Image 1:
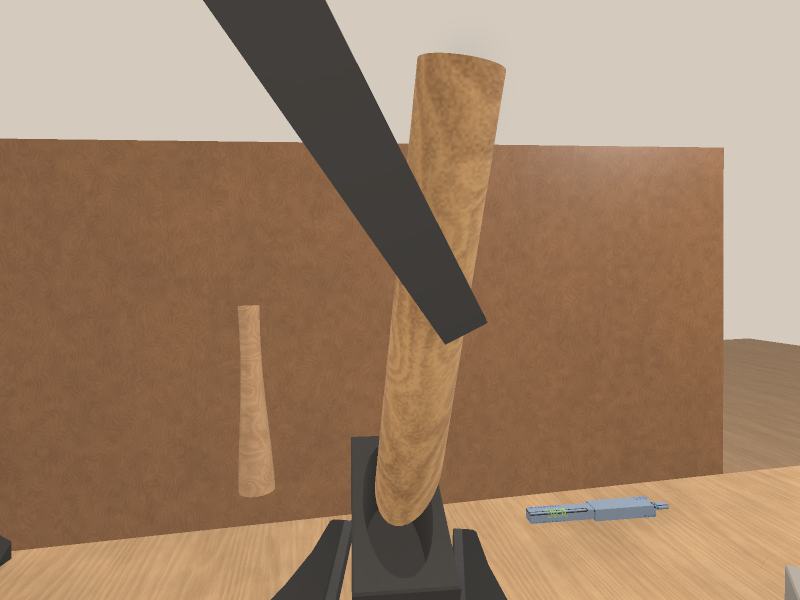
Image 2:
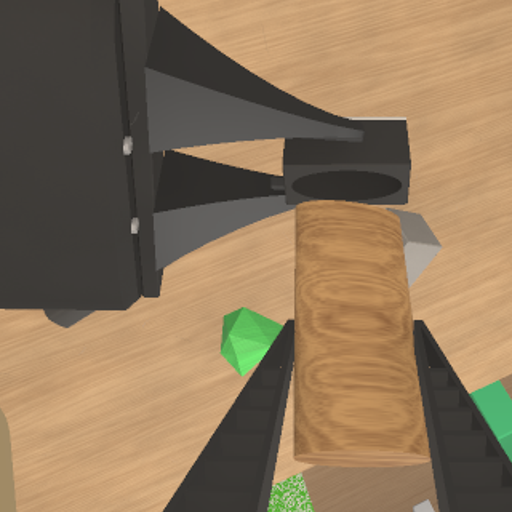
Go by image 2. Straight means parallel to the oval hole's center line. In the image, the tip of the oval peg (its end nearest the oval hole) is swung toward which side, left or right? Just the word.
left
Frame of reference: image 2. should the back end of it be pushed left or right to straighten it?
left
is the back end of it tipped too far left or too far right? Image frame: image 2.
right
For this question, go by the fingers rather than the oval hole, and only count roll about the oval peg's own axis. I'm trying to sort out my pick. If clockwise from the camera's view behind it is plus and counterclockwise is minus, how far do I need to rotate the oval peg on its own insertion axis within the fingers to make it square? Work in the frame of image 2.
-17°
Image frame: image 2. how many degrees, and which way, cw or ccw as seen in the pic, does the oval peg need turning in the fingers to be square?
17° ccw
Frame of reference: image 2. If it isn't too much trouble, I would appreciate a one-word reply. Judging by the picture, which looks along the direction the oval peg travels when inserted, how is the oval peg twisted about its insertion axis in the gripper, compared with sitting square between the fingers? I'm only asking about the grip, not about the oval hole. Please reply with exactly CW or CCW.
CW
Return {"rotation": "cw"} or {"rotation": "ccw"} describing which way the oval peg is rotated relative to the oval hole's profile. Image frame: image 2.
{"rotation": "cw"}
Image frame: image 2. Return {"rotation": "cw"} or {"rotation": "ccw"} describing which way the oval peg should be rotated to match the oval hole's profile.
{"rotation": "ccw"}
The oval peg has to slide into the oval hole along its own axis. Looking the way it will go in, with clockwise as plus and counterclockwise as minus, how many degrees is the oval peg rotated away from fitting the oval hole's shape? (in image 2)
+16°
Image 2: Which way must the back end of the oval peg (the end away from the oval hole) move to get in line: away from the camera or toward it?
Toward it
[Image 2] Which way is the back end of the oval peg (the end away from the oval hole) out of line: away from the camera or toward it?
Away from the camera
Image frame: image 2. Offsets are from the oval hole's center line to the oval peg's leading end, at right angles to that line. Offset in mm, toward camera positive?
-2.7 mm
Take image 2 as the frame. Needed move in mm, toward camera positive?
2.7 mm
